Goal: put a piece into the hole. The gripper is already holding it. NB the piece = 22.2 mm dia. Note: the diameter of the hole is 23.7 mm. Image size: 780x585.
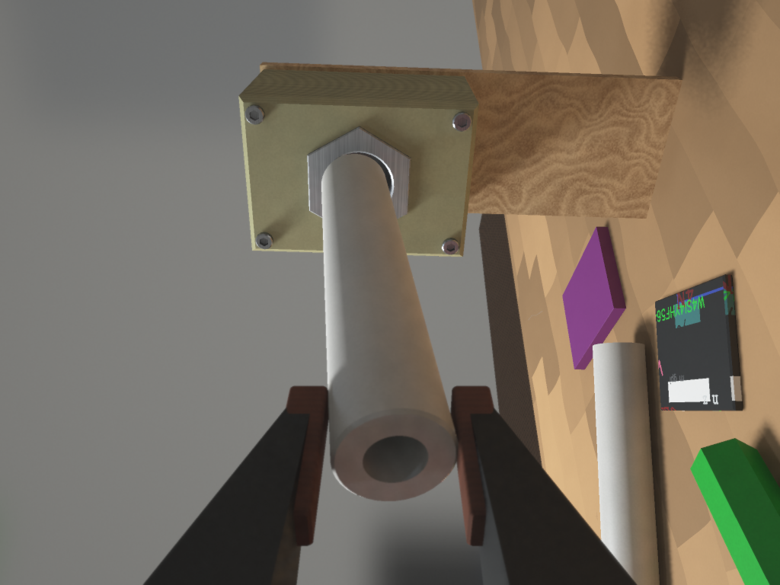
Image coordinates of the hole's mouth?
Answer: (358,185)
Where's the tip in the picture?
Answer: (354,185)
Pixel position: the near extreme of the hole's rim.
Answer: (363,153)
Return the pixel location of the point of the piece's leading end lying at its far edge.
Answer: (350,214)
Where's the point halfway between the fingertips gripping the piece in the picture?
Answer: (389,400)
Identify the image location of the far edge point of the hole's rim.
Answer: (354,216)
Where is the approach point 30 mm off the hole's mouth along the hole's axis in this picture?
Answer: (354,219)
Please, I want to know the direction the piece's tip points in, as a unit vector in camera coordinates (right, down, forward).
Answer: [-0.11, -0.52, 0.85]
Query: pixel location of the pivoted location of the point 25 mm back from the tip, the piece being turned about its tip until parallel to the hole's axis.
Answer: (350,213)
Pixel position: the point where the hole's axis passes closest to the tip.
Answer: (357,194)
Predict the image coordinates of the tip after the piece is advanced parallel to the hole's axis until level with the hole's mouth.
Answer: (355,177)
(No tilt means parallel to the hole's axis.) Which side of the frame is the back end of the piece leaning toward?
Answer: Right
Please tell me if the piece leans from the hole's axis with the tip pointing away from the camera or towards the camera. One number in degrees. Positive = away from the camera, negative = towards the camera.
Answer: -1
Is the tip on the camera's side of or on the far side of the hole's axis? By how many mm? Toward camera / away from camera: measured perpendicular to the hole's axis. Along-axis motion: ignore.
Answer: 3 mm to the camera's side
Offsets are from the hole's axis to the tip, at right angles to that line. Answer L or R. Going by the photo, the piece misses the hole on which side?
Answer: L
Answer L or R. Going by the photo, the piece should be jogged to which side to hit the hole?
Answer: R
